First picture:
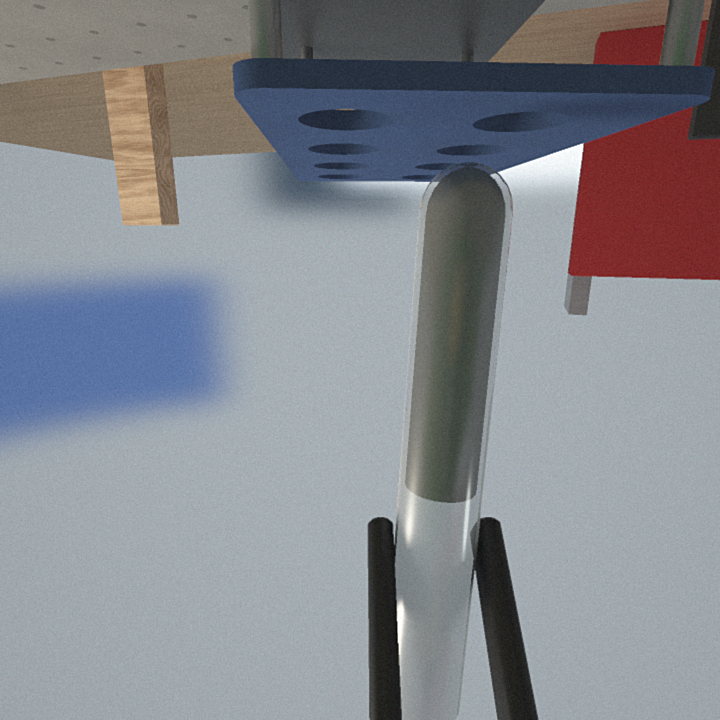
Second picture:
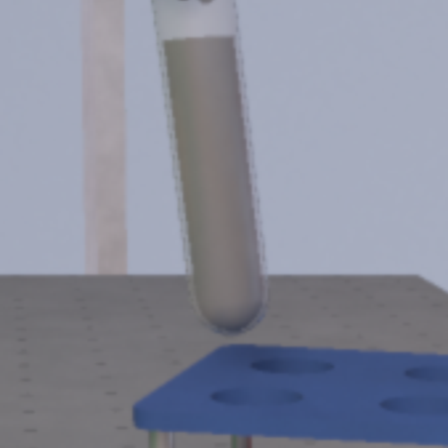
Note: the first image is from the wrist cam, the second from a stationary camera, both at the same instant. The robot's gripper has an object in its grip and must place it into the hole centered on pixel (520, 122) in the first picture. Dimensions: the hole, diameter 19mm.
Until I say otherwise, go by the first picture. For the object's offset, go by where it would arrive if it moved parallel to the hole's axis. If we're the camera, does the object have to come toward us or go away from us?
away from us
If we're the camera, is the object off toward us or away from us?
toward us
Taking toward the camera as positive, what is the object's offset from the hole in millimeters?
13.6 mm
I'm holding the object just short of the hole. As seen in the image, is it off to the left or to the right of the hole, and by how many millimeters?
To the left, 8.9 mm
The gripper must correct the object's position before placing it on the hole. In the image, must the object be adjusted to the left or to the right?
To the right
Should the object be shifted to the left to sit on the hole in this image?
No
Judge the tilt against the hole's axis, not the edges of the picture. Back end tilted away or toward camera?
toward
